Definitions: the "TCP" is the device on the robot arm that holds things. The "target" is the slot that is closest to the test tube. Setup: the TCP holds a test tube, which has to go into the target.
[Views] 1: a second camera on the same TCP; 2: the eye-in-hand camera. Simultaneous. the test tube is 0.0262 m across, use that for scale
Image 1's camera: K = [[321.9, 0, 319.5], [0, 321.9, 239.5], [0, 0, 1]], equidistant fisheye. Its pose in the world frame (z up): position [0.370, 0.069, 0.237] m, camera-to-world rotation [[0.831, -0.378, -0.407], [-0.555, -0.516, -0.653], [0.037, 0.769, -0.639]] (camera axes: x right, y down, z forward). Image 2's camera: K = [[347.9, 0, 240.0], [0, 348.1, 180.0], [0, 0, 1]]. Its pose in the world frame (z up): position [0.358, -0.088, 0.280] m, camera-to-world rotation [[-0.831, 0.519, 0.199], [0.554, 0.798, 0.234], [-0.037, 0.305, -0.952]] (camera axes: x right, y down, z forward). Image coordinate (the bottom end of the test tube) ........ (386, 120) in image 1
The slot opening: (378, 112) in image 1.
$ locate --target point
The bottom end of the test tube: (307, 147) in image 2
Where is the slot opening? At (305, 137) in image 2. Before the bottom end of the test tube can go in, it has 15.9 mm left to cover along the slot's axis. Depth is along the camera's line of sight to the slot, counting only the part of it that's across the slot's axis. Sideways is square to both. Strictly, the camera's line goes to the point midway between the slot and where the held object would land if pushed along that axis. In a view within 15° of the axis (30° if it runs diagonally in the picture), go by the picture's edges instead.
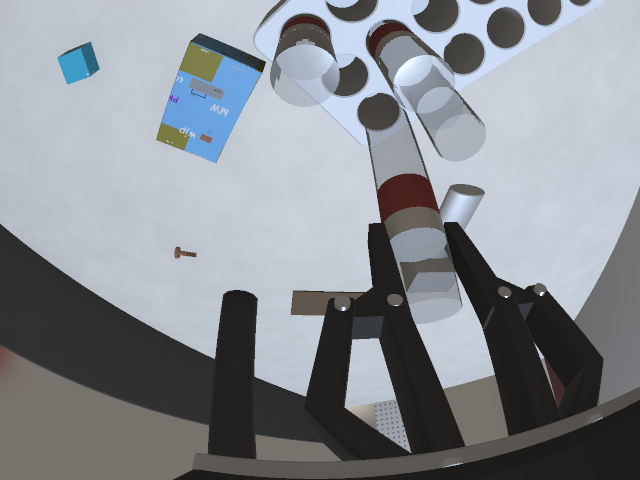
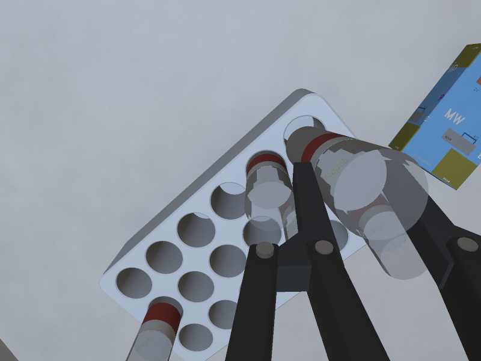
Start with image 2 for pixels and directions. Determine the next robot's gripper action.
Tilt the test tube's back end 6 degrees toward the bottom of the picture, pivoting on its tip. Shift the test tube 1.0 mm to the right and 3.2 mm toward the top of the picture. Then slide it straight in.
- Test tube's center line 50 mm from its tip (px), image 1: (401, 180)
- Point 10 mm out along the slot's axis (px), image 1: (381, 120)
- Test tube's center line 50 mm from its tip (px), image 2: (326, 160)
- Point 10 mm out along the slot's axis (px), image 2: (307, 140)
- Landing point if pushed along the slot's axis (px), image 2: (303, 142)
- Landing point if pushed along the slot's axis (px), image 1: (381, 108)
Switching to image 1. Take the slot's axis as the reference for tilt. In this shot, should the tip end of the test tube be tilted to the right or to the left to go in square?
It should be tilted to the left.
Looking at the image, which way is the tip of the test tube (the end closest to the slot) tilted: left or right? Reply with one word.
right
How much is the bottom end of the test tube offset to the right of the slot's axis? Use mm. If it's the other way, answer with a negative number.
2.3
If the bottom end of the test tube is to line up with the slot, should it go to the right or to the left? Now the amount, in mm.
Left, 2.3 mm
